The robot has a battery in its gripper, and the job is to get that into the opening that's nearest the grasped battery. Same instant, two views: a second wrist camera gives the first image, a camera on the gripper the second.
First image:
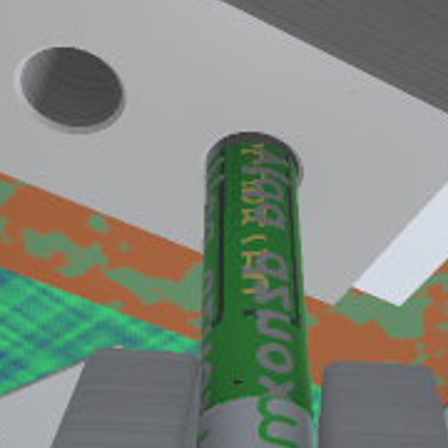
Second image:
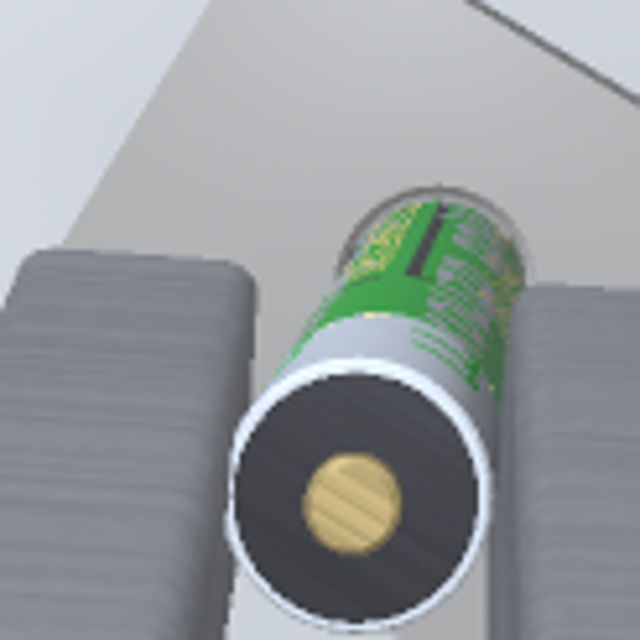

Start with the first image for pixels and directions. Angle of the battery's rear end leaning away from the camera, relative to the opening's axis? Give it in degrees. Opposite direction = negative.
-1
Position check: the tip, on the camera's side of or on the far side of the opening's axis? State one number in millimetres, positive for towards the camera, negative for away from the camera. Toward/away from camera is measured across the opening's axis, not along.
-0.1
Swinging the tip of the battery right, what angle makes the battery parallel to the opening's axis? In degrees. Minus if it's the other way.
5
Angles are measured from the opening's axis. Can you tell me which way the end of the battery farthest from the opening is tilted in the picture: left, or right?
Right
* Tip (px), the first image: (250, 174)
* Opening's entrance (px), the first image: (251, 171)
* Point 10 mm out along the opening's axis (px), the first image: (245, 231)
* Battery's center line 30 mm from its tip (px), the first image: (254, 387)
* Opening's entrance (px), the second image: (435, 287)
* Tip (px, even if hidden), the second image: (436, 288)
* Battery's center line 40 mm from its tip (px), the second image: (366, 469)
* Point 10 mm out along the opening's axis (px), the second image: (437, 319)
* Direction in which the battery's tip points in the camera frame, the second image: [0.03, 0.04, 1.00]
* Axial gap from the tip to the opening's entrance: 0.5 mm
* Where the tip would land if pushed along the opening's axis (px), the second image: (436, 286)
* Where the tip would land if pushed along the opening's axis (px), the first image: (251, 171)
